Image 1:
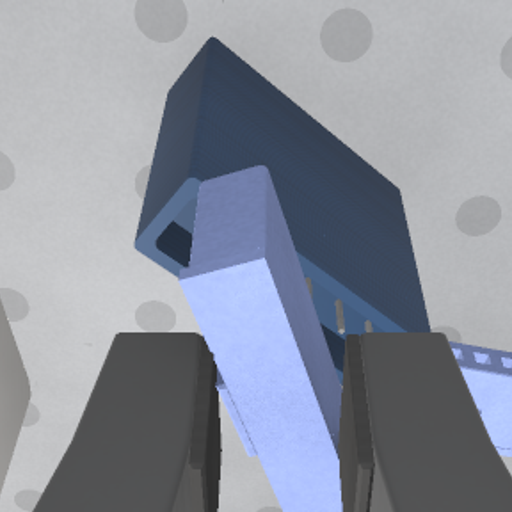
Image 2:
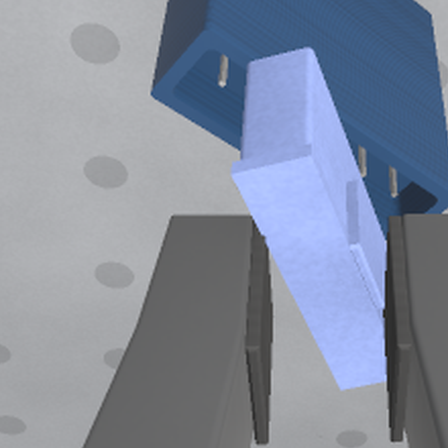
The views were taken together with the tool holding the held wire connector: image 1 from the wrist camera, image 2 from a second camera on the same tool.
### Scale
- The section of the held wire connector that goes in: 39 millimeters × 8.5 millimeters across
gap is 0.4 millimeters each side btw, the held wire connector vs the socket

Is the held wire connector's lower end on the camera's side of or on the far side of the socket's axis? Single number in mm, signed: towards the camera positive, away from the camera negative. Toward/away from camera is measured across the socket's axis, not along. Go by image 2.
-1.7
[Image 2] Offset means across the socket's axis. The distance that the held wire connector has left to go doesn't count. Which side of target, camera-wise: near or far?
Far.
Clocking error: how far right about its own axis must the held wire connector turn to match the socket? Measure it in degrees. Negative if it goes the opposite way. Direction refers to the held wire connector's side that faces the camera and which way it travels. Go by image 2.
-33
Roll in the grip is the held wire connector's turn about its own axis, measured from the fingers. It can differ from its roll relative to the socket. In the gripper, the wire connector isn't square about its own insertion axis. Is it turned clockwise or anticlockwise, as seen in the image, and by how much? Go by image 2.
anticlockwise, 17°
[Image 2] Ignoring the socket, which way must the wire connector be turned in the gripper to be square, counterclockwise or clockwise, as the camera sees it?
It must be turned clockwise in the gripper.
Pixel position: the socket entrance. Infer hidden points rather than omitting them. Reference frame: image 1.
(292, 303)
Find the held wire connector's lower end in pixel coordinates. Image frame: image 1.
(279, 302)
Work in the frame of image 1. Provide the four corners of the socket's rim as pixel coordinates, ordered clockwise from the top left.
(194, 194), (420, 356), (374, 394), (151, 244)
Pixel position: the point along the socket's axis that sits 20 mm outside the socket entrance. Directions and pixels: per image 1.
(295, 402)
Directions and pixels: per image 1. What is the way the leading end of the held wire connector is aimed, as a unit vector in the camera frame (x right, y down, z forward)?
[0.00, -0.67, 0.74]
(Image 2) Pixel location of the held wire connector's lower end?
(326, 170)
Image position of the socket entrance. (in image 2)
(313, 149)
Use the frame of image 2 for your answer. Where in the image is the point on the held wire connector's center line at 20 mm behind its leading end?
(327, 277)
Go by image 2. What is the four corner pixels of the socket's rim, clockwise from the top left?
(210, 46), (441, 199), (398, 235), (168, 93)
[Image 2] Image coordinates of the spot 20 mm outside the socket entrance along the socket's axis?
(312, 254)
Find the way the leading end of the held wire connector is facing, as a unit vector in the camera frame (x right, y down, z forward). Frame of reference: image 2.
[-0.06, -0.75, 0.66]
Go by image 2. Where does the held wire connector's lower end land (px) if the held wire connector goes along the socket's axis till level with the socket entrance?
(326, 159)
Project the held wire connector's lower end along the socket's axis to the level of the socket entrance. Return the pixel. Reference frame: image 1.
(279, 292)
